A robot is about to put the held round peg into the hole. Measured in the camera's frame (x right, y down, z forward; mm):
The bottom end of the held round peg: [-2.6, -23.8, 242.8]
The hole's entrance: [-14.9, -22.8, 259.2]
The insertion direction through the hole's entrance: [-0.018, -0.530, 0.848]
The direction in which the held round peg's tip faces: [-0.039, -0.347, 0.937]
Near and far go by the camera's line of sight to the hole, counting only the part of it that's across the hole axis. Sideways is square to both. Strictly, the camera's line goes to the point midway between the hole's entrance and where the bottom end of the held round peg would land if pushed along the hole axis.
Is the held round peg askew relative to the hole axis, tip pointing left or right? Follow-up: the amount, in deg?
left, 1°
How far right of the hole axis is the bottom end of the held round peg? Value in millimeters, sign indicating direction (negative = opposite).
11.7
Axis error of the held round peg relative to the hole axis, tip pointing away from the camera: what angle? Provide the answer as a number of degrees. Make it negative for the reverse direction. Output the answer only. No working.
12
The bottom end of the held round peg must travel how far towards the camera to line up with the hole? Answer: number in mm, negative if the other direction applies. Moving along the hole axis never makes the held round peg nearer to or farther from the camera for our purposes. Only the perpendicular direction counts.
-10.0
